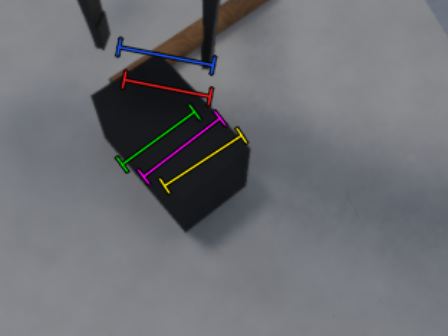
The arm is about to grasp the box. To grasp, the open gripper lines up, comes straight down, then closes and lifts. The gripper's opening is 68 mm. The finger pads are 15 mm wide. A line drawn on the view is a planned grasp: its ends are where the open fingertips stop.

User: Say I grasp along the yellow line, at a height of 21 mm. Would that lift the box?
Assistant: No.
